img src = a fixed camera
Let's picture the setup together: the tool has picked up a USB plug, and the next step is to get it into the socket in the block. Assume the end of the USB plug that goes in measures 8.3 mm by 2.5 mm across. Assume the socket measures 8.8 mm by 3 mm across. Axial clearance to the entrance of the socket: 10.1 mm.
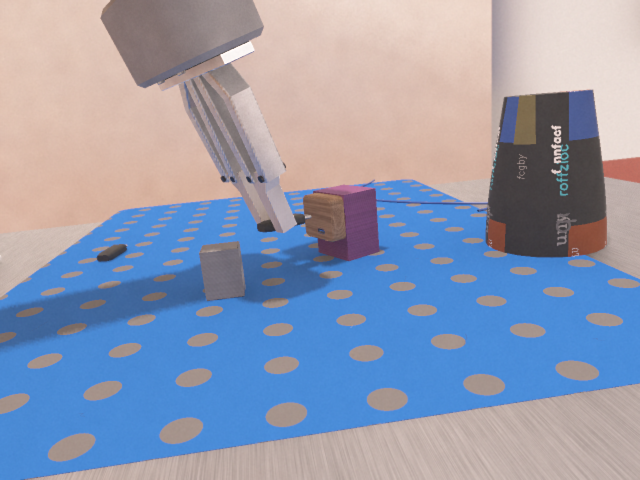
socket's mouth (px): (320, 230)
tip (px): (308, 216)
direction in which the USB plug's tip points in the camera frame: [0.79, -0.23, 0.56]
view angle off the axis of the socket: 56 degrees
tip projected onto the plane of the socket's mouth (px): (319, 213)
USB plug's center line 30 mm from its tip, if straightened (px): (272, 224)
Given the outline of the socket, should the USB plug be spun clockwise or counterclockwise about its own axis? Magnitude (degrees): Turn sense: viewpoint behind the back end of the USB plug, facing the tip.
Unclear from this view: somewhere between 33 degrees clockwise and 4 degrees counterclockwise. I'd look again from closer, or from another side.
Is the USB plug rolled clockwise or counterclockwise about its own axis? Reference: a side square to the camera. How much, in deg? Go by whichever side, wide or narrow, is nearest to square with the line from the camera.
Can't tell exactly from this view: probably between 26 degrees clockwise and 11 degrees counterclockwise. A closer look or another angle would help.
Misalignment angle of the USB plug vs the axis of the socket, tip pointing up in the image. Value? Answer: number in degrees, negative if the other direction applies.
0
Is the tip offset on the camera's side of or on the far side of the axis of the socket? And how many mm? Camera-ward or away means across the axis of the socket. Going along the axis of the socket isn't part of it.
camera's side, 4 mm
